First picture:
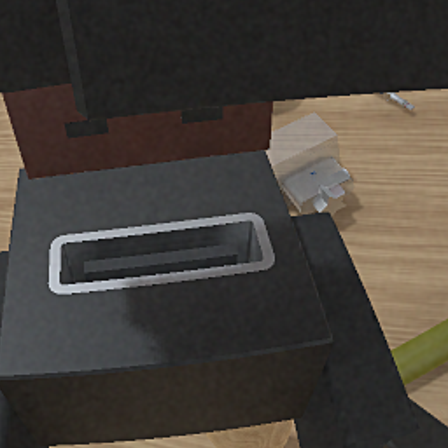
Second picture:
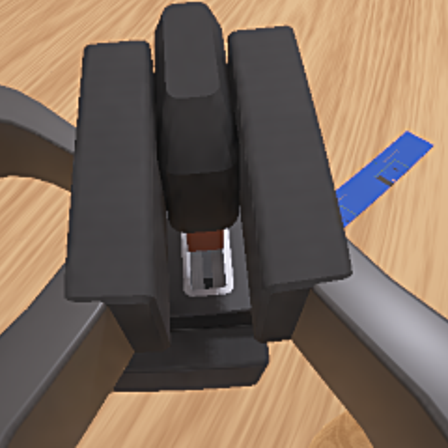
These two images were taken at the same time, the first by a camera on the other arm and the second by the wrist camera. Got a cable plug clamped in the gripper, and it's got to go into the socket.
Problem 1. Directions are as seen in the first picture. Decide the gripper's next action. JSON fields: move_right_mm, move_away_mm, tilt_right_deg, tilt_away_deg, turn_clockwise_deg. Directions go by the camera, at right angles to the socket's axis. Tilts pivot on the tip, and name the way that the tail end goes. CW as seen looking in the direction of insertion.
{"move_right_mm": 0.1, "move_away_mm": 0.0, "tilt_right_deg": 0, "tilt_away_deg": 0, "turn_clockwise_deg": 0}
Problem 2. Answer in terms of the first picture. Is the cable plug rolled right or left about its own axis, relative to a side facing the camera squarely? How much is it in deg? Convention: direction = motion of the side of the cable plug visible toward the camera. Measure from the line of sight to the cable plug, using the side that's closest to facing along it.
right, 1 deg
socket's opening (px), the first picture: (159, 252)
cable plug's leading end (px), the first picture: (147, 147)
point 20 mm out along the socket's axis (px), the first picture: (137, 53)
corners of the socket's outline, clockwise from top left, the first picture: (61, 243), (252, 220), (264, 261), (59, 285)
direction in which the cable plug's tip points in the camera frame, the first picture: [0.15, 0.73, 0.67]
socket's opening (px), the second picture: (204, 233)
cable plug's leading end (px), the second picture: (201, 192)
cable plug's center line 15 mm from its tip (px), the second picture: (195, 123)
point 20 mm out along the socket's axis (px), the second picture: (199, 159)
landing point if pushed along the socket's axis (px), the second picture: (204, 233)
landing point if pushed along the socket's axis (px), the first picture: (158, 253)
